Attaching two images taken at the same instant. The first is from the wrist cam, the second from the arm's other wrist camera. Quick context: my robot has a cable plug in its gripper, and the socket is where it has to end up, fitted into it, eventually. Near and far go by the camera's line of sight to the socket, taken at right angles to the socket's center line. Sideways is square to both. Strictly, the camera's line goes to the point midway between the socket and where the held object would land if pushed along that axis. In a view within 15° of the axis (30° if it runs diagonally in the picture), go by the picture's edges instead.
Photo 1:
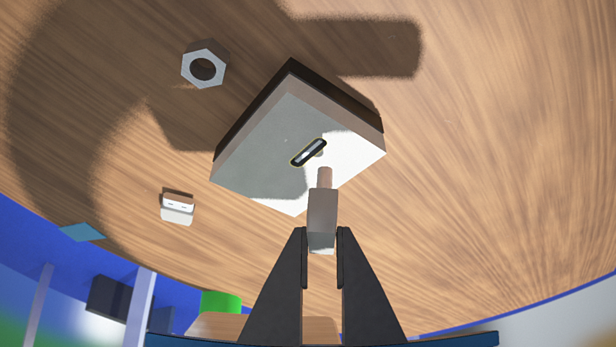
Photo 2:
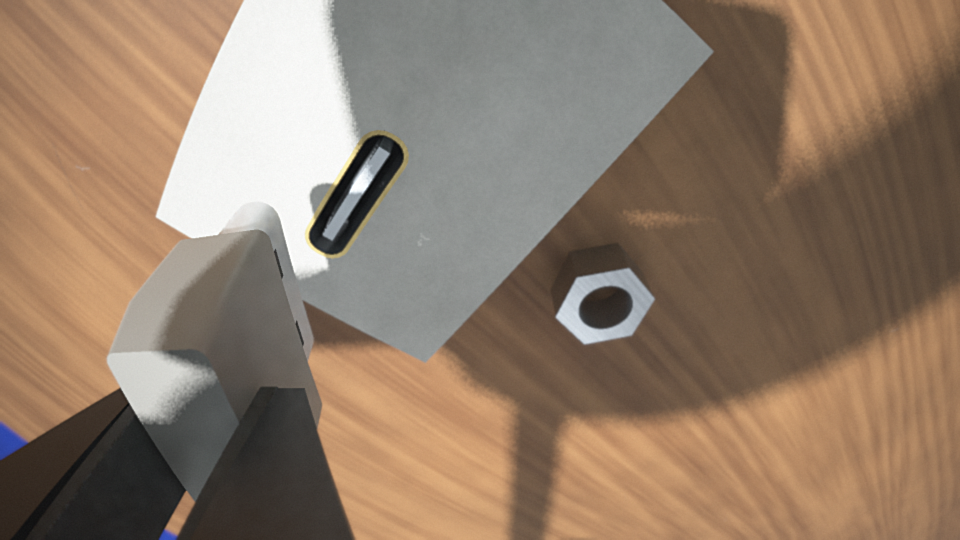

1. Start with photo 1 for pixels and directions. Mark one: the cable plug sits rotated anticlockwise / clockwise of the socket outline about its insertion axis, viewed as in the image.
anticlockwise
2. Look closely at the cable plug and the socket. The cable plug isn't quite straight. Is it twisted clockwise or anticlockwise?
anticlockwise
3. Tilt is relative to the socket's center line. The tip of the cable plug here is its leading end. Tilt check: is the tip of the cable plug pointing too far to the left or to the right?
right
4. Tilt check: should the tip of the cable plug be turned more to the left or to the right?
left
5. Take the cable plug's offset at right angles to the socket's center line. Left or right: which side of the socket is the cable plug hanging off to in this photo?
right
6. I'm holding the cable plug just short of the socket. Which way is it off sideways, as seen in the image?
Right.
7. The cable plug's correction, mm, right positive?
-7.4 mm
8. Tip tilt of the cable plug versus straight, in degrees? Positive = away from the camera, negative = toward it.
-5°
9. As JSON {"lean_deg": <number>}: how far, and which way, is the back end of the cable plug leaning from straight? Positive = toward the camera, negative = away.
{"lean_deg": -5}
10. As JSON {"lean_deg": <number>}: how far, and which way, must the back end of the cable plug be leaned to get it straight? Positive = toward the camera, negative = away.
{"lean_deg": 5}
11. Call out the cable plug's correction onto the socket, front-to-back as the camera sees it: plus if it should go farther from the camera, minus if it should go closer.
+2.1 mm
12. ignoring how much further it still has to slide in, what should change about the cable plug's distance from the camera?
make it farther
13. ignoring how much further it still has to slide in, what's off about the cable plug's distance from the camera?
it's too close
